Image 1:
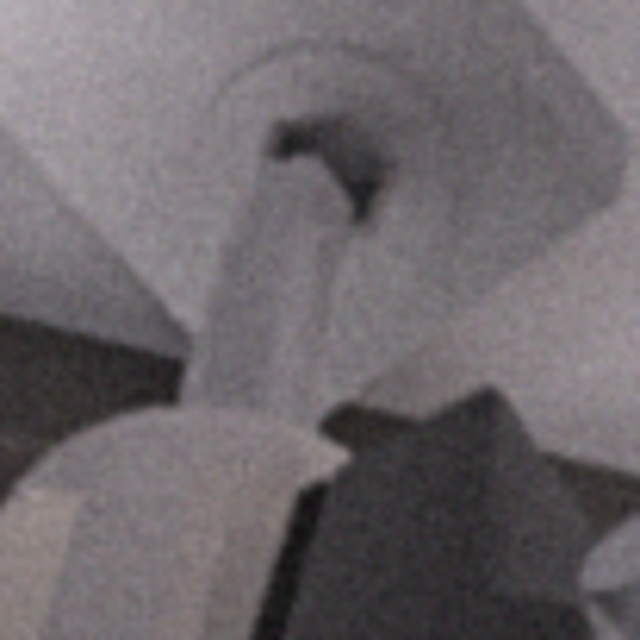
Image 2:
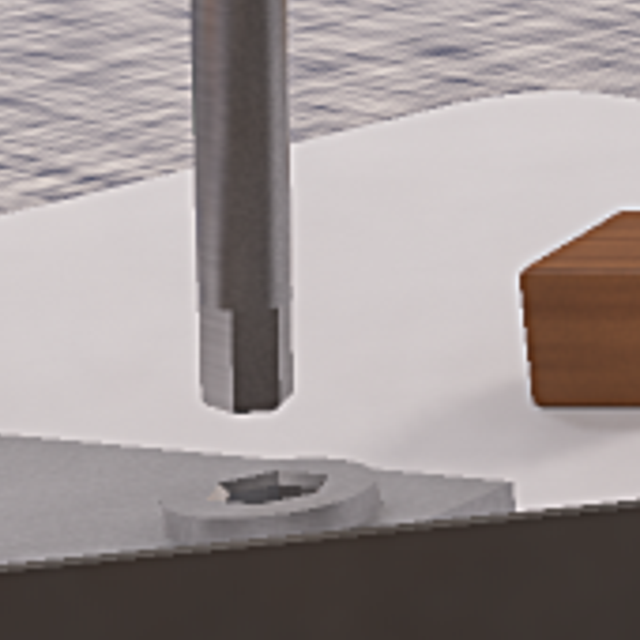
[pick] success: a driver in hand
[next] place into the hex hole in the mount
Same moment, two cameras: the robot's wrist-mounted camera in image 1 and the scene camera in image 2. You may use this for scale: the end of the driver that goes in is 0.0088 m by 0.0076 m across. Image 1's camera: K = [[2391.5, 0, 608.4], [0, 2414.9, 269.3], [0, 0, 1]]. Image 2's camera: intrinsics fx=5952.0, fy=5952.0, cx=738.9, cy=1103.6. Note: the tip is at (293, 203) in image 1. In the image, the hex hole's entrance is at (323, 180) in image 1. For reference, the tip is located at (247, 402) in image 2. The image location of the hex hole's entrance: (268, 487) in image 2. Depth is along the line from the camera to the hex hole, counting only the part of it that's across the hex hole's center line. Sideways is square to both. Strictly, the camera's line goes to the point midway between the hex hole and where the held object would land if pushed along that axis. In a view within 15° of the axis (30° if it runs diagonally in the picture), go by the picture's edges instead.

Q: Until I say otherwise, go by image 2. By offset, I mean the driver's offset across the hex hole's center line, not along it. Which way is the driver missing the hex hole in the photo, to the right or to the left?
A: It's missing it to the left.
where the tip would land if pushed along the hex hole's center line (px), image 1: (312, 165)
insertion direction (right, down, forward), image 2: [0.09, 0.93, 0.35]
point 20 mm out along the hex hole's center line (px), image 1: (273, 281)

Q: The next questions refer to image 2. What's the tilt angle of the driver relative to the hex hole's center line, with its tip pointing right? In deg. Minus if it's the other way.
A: -5.6

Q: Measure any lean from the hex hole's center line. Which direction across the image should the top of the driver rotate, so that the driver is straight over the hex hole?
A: Left
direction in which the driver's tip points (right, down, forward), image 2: [-0.01, 0.91, 0.41]
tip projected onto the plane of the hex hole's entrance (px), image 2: (257, 485)
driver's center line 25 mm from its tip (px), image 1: (257, 374)
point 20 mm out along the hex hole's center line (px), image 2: (241, 276)

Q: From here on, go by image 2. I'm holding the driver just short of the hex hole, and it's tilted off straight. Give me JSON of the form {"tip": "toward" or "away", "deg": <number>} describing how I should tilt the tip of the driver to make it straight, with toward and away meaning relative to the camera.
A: {"tip": "toward", "deg": 4.3}
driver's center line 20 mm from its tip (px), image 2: (242, 191)
